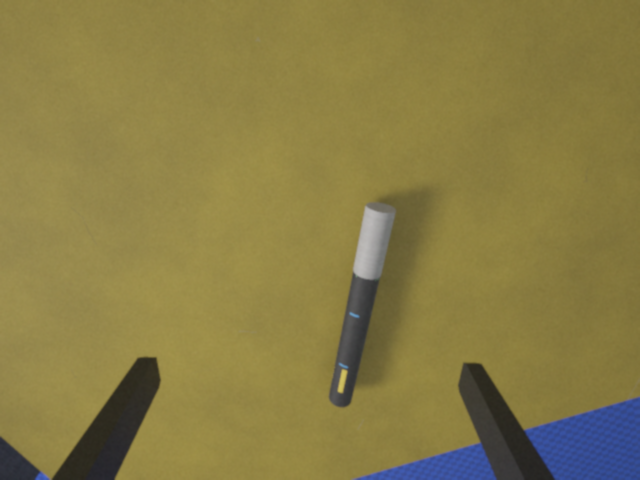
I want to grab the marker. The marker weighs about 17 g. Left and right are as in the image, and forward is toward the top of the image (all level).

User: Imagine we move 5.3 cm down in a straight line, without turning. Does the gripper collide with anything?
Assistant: No.
